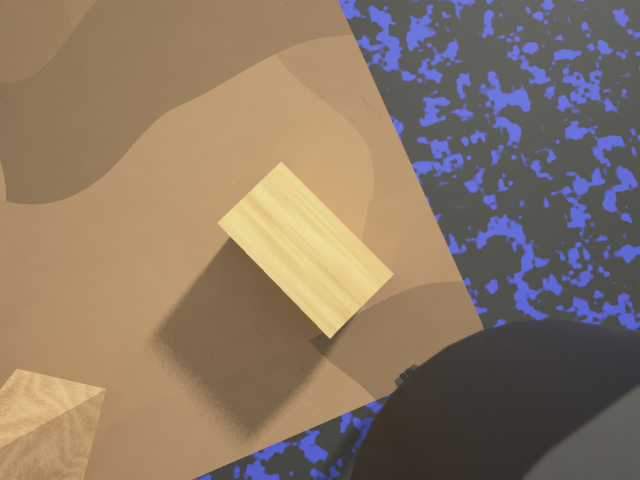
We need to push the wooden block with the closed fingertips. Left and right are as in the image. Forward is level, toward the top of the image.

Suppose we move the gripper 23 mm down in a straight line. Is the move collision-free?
No.
